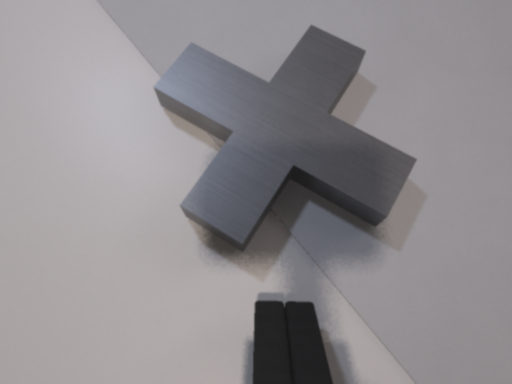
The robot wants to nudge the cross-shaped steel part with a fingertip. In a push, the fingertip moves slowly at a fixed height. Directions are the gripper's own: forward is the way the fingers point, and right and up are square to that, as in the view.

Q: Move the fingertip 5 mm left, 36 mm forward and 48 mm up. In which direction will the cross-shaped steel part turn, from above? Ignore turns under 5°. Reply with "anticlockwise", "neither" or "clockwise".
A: clockwise
